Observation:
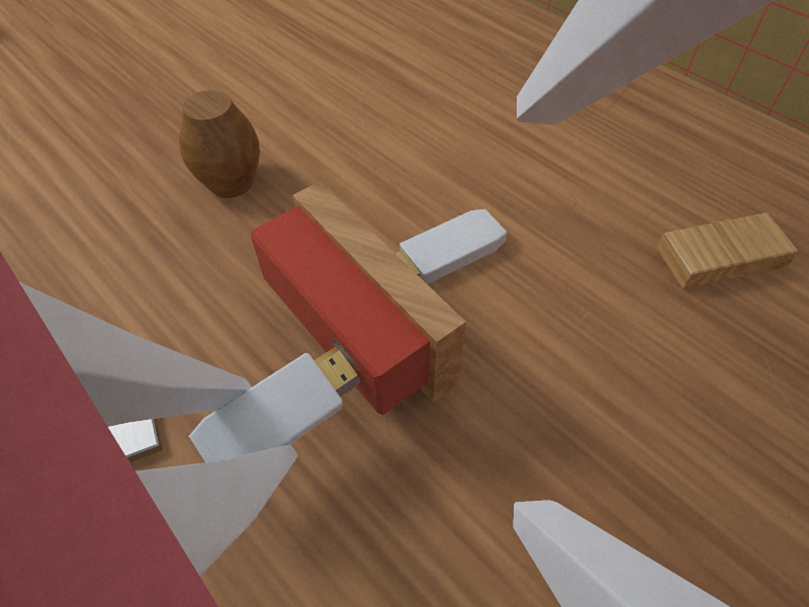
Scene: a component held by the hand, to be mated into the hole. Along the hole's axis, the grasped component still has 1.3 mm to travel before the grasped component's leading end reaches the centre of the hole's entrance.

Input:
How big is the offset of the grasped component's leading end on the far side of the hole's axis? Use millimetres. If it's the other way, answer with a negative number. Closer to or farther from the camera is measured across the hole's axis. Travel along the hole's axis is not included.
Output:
-1.8
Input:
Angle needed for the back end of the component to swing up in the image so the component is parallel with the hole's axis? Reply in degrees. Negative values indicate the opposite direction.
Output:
0
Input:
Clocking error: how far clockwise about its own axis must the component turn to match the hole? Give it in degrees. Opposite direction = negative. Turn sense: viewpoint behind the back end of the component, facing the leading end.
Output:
-17
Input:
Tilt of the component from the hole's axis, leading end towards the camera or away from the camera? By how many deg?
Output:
0°
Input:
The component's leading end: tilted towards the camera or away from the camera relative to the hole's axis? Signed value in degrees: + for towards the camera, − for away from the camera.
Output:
0
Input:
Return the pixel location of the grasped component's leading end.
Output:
[348, 364]
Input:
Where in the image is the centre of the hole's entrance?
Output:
[344, 353]
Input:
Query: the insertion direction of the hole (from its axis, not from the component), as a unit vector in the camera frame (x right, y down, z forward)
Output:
[0.78, -0.51, 0.36]
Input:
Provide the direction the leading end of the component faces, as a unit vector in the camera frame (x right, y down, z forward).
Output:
[0.78, -0.51, 0.36]
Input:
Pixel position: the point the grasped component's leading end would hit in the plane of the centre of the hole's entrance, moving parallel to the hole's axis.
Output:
[351, 361]
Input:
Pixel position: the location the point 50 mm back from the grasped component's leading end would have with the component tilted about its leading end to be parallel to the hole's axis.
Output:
[206, 459]
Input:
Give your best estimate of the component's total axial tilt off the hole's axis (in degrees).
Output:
0°
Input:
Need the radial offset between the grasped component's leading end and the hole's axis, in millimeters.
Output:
3.9 mm
